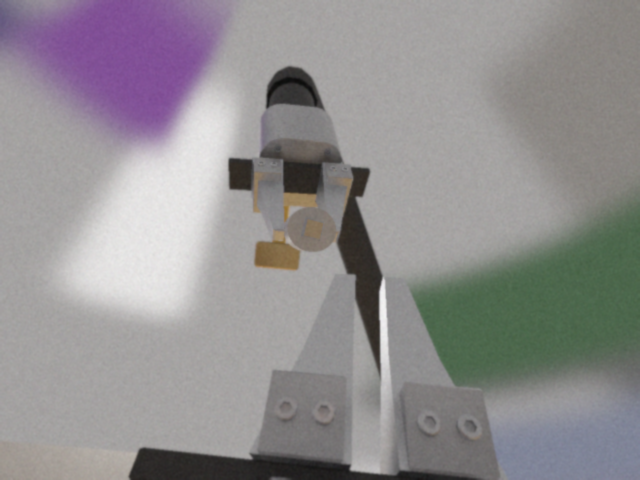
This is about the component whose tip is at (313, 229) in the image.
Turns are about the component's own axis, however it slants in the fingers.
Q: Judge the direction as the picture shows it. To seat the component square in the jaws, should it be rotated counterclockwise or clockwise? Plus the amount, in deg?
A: counterclockwise, 11.6°

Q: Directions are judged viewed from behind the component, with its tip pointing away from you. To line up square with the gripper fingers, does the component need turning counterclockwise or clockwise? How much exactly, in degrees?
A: clockwise, 11.6°

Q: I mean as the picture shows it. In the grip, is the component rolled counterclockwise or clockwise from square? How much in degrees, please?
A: clockwise, 11.6°
